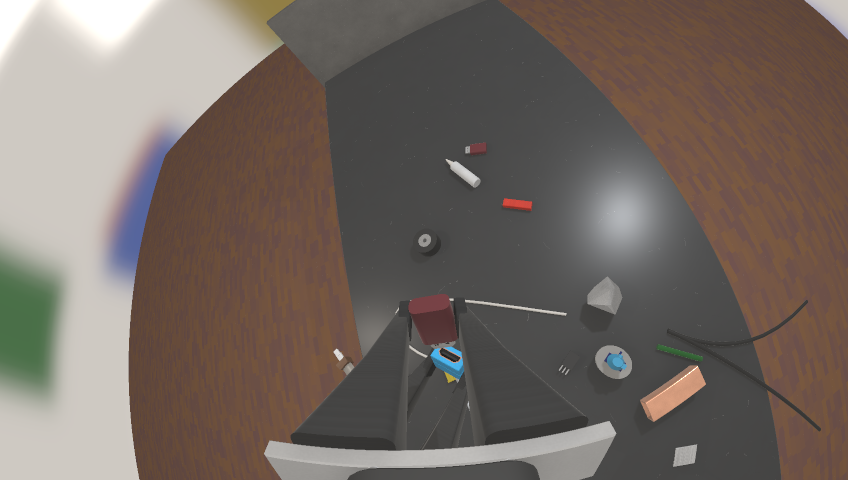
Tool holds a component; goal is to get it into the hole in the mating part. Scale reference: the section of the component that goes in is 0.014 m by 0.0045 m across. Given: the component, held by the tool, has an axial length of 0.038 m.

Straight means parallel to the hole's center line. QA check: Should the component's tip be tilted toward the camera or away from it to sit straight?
The tip should be tilted 10° away from the camera.
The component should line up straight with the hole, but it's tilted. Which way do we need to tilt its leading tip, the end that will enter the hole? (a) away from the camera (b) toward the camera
a
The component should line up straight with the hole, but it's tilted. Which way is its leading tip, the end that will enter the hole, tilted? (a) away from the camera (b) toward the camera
b
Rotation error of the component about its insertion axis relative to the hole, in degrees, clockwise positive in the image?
-38
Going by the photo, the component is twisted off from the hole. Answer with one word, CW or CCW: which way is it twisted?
CCW
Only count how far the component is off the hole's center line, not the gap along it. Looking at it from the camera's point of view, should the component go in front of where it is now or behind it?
behind
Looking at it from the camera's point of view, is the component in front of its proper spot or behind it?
front
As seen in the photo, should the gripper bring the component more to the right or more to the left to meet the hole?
It should bring it more to the right.
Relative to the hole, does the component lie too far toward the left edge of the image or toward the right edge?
It lies too far toward the left edge.
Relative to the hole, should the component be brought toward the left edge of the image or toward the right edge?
It should be brought toward the right edge.
